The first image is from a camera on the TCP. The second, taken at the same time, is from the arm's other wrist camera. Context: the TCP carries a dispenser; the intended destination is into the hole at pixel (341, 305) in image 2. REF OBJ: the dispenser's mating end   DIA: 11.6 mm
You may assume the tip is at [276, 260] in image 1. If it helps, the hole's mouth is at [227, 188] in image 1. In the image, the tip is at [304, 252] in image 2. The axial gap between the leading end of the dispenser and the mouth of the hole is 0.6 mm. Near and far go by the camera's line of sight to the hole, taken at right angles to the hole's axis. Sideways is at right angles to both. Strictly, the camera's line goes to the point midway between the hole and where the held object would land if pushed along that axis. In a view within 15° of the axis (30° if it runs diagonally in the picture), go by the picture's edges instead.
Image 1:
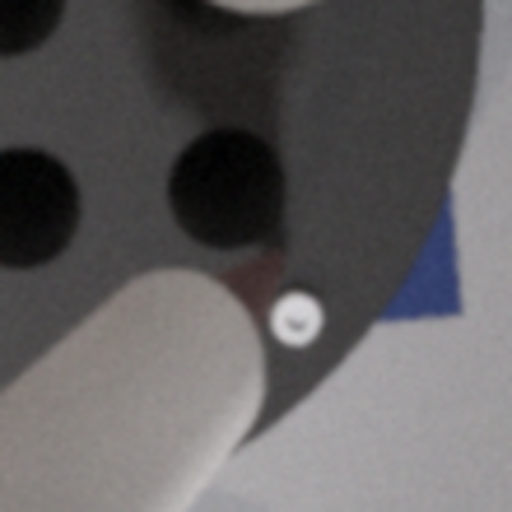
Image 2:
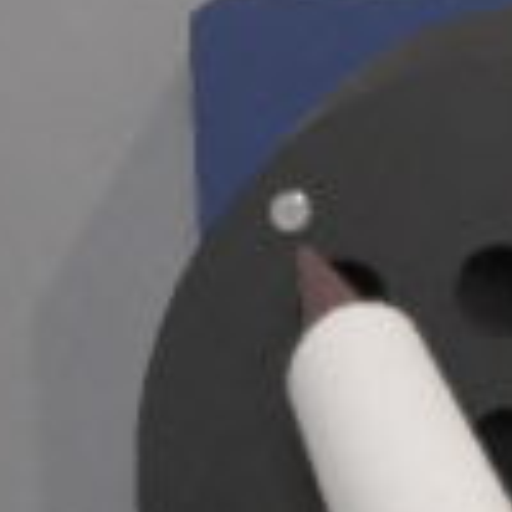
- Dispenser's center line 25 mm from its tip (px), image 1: [216, 324]
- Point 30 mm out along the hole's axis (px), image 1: [253, 294]
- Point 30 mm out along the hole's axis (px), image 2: [302, 384]
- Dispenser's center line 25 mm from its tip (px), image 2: [336, 325]
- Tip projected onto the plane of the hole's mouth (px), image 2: [305, 251]
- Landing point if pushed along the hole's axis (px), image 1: [275, 258]
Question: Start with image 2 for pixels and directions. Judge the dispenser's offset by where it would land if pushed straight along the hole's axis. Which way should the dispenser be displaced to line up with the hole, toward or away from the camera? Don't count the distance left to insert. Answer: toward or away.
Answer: away
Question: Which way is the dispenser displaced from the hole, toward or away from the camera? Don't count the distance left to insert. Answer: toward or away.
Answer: toward
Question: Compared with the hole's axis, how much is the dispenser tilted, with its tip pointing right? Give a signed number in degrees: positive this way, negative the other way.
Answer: -20.5
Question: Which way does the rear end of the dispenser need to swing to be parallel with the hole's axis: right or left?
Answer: Left
